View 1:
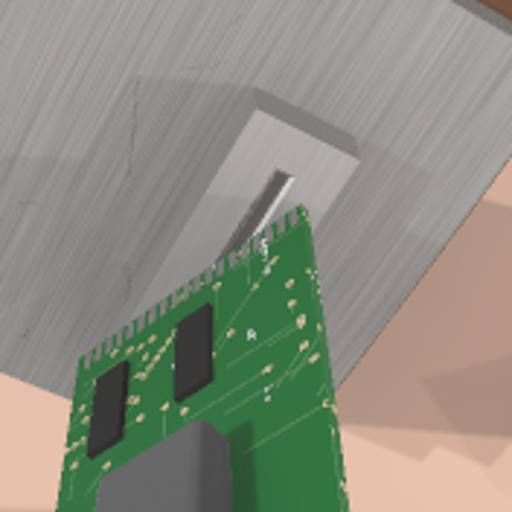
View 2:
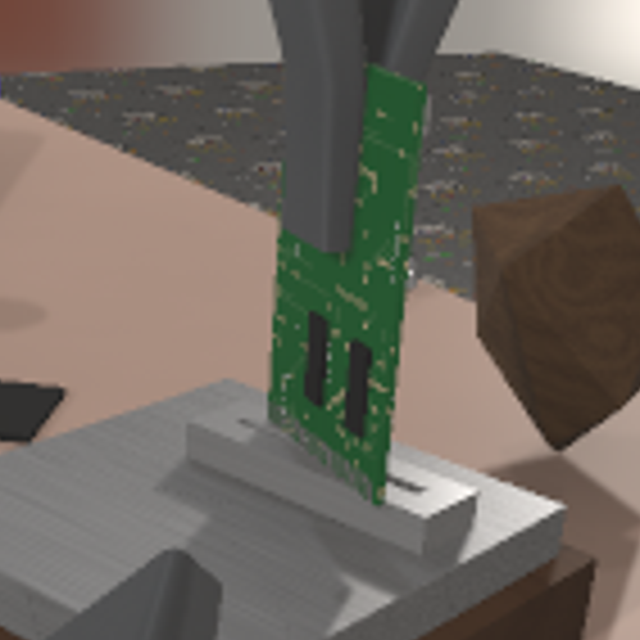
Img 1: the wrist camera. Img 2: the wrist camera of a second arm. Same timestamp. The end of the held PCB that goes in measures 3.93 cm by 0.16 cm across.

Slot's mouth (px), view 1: (210, 290)
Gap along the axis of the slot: 0.2 mm
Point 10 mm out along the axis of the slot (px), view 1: (210, 334)
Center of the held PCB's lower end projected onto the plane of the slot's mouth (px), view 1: (188, 287)
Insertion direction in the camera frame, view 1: [0.02, -0.60, 0.80]
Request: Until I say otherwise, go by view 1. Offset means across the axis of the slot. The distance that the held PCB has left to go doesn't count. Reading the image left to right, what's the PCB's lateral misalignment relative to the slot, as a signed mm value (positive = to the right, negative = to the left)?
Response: -3.0 mm
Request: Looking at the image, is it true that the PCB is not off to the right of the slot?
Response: Yes
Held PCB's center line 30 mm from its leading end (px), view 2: (335, 290)
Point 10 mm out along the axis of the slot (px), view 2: (333, 400)
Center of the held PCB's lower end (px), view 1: (188, 287)
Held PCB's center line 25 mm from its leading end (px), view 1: (184, 407)
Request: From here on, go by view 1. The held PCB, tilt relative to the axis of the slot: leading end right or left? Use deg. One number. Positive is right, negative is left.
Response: 0
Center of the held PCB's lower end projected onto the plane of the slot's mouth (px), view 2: (322, 460)
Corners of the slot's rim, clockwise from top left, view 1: (276, 172), (290, 179), (152, 393), (139, 388)
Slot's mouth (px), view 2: (328, 454)
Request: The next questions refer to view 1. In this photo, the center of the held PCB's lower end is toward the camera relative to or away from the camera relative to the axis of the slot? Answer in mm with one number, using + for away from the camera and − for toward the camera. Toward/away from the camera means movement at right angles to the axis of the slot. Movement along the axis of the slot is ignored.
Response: -0.5
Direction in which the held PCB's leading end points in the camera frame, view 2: [-0.09, 0.86, 0.50]
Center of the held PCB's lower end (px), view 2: (322, 459)
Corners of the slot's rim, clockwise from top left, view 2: (239, 422), (247, 419), (424, 489), (417, 493)
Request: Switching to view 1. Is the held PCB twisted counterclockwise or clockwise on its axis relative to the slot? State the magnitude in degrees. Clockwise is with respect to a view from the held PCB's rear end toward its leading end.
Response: Clockwise, 22 degrees
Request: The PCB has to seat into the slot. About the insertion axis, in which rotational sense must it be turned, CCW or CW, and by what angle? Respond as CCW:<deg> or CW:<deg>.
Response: CCW:22
